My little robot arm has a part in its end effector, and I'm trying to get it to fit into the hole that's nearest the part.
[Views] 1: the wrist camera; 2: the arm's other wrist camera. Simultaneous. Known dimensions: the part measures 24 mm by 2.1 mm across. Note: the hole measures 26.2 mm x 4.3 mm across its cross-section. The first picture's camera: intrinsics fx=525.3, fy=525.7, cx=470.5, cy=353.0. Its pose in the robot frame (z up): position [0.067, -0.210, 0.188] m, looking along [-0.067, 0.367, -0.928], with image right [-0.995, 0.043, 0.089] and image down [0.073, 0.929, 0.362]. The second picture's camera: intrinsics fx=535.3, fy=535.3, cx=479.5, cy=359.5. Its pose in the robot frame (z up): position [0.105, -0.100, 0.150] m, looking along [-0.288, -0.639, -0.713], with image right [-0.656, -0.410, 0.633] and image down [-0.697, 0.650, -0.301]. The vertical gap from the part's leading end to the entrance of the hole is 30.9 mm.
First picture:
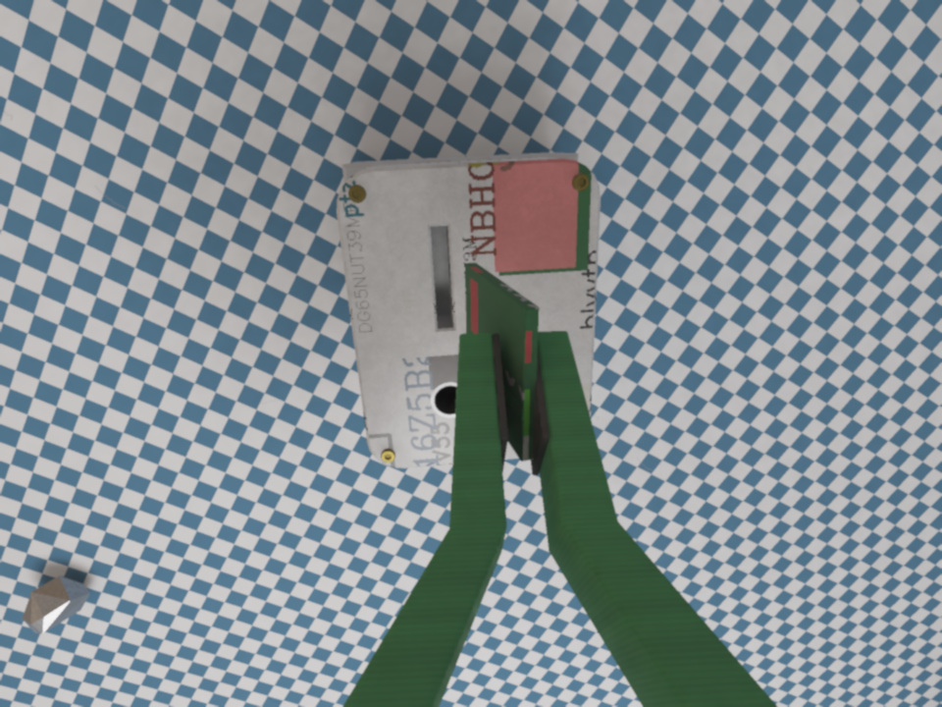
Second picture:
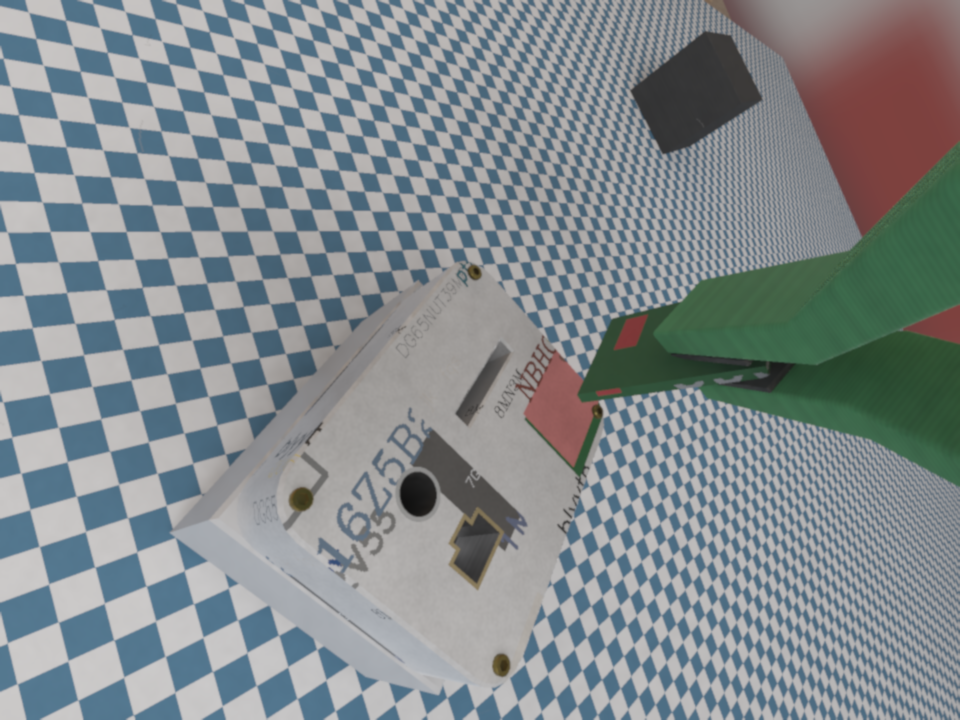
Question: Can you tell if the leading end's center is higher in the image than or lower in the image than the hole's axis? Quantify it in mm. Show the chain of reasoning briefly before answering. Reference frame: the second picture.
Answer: Leading end at (597, 357), hole at (486, 380)
Gap along the axis ≈ 30.9 mm
Pushed straight in, it lands at (495, 397)
Its miss has a component of 19.2 px down in the image
Scale that way ≈ 4.18 px/mm
Offset = 19.2 / 4.18 = 4.6 mm
Answer: Lower, 4.6 mm
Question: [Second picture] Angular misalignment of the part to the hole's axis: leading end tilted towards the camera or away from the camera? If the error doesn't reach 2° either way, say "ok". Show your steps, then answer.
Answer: If it were straight, the part would be seen about 56° from end-on
It's seen about 61° from end-on
Its tail end leans 61 - 56 = 5° away from the camera, so its leading end points towards the camera
Answer: Towards
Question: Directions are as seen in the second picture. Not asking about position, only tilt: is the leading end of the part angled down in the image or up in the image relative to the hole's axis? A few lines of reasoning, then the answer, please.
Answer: Leading end at (597, 357)
10 mm back along its center line: (644, 348)
If it were straight, that would be at (639, 341)
The difference has a component of 8.5 px down in the image
At about 5.4 px/mm, that's 8.5 / 5.4 = 1.6 mm
Its tail end leans asin(1.6 / 10) = 9° that way, so its leading end points up in the image
Answer: Up
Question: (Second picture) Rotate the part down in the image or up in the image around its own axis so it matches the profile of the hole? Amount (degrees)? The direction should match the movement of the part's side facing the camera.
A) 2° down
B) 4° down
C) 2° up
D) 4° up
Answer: A
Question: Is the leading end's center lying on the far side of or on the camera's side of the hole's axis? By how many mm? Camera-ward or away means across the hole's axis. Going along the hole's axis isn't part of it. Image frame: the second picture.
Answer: Far side, 0.6 mm
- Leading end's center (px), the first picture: (470, 323)
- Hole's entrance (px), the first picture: (442, 279)
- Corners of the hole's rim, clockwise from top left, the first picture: (430, 226), (448, 225), (454, 328), (437, 329)
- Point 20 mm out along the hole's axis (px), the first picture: (446, 301)
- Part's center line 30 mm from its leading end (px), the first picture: (525, 383)
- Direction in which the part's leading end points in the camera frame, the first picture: [-0.26, -0.35, 0.90]
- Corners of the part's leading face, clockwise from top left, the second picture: (611, 318), (615, 326), (581, 403), (575, 394)
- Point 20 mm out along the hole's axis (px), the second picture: (546, 354)
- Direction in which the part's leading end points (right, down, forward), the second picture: [-0.74, 0.17, 0.65]
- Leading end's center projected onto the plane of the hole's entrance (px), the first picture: (460, 285)
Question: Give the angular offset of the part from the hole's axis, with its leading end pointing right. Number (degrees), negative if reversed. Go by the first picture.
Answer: -10
